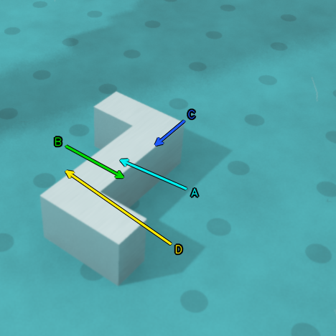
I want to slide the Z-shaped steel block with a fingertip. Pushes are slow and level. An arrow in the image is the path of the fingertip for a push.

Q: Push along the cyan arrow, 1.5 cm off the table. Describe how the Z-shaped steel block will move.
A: It slides, and turns counterclockwise by about 30° (seen from above).
